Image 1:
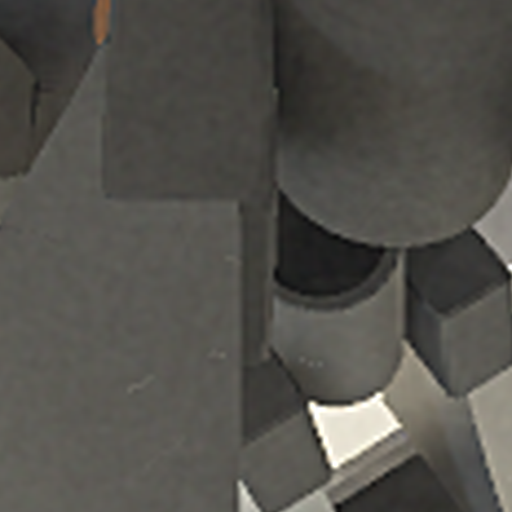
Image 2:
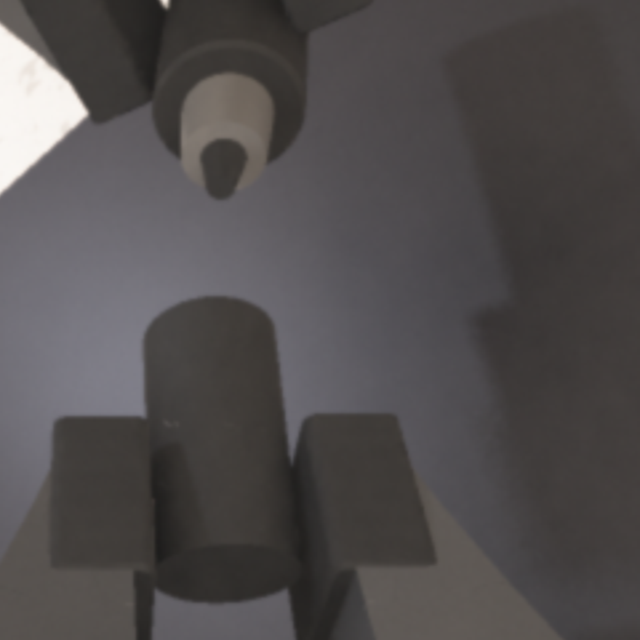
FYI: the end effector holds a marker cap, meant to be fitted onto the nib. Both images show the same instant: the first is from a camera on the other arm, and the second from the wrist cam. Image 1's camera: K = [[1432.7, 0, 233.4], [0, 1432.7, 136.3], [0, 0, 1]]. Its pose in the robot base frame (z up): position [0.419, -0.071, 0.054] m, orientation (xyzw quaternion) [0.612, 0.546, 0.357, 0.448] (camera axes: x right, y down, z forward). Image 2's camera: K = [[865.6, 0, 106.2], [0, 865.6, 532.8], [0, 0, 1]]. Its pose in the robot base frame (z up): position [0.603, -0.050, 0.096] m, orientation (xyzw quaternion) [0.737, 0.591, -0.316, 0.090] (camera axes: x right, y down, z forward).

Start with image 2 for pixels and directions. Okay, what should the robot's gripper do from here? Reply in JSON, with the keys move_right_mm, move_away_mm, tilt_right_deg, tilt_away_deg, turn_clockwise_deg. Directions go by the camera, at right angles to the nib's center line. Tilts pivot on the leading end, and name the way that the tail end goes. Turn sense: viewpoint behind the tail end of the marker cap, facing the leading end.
{"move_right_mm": -0.2, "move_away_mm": -7.5, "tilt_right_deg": -7, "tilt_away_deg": 0, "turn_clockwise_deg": 0}
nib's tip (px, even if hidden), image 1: [375, 217]
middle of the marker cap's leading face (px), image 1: [320, 235]
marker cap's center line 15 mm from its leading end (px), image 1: [329, 293]
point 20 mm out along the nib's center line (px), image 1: [357, 319]
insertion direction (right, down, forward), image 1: [0.00, -0.52, -0.85]
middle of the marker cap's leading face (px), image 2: [208, 339]
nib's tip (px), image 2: [220, 188]
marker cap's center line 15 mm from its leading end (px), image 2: [216, 450]
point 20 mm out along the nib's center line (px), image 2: [208, 324]
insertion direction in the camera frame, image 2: [0.12, -0.89, 0.43]
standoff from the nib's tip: 16 mm
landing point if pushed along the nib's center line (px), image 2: [218, 236]
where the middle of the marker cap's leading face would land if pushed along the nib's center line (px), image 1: [330, 147]
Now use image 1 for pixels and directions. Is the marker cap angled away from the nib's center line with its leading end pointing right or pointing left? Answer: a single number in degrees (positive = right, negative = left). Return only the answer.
-6
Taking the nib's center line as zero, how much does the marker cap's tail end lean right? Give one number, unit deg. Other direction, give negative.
+6
